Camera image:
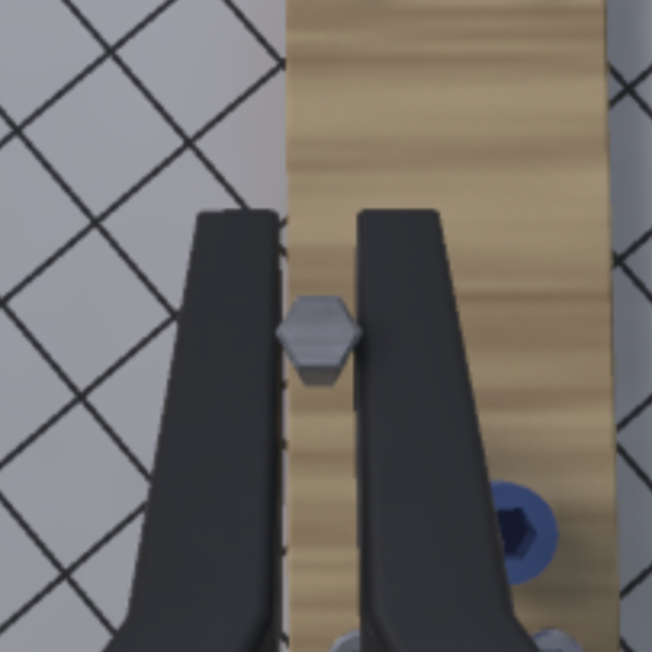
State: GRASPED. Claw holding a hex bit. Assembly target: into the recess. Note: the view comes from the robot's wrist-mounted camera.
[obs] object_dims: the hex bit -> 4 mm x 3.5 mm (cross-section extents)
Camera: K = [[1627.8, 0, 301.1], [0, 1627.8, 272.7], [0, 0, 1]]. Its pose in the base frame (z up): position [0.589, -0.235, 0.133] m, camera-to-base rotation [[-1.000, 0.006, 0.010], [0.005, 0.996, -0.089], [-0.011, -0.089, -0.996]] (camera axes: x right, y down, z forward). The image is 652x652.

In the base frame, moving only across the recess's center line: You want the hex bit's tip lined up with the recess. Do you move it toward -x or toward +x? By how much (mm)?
-x, 14 mm
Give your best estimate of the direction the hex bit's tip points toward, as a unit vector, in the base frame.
[0.00, 0.00, -1.00]
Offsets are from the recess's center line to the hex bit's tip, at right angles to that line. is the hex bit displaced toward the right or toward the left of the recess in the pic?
toward the left
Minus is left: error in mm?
-14 mm
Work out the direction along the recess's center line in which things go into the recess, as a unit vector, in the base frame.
[0.00, 0.00, -1.00]
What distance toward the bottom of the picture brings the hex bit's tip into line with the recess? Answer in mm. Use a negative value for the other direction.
+12
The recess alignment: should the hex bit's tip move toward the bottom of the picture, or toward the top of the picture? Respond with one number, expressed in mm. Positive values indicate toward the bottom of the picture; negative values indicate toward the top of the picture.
+12
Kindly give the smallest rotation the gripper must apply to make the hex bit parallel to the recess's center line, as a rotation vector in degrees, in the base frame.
[0, 0, 0]
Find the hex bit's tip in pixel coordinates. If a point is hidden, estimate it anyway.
[319, 362]
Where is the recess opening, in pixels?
[507, 534]
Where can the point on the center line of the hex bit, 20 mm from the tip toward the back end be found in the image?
[318, 350]
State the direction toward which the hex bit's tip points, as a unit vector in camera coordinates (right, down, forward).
[0.01, 0.09, 1.00]
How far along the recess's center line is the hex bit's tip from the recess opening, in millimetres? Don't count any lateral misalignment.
Unclear when looking along the axis: probably 0 to 7 mm. A look from the side would settle it.
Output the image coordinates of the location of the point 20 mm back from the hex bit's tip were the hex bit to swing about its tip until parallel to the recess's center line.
[318, 350]
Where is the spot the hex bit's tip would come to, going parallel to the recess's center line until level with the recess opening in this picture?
[319, 363]
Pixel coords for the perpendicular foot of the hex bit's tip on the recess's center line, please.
[513, 537]
